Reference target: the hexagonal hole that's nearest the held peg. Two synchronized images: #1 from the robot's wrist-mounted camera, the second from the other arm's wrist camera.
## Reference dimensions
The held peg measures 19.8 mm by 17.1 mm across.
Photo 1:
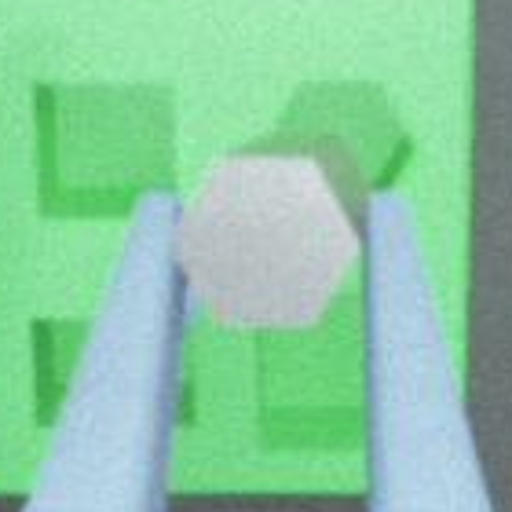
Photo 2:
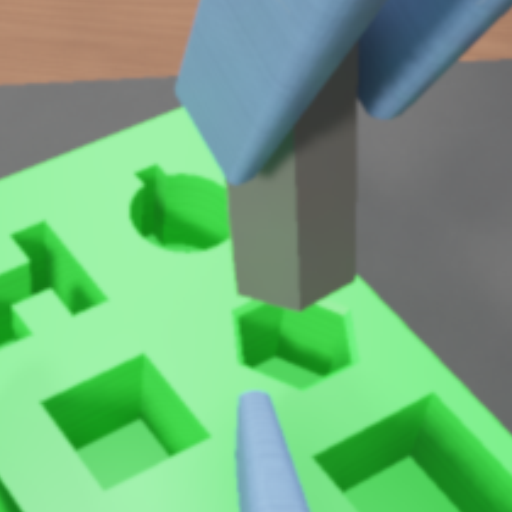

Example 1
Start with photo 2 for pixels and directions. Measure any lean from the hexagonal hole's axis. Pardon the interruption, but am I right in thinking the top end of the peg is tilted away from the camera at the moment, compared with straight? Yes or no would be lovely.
Yes

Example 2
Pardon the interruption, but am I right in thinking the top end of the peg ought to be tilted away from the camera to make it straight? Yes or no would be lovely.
No

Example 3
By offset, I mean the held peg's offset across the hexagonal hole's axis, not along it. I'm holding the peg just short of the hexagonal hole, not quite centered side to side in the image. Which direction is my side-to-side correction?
Rightward.

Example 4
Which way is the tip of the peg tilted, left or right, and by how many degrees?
Right, 9.7 degrees

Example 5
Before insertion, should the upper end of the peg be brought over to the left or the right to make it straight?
right

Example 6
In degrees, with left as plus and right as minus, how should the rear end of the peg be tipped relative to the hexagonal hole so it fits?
-9.7°

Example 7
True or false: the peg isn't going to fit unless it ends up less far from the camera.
False
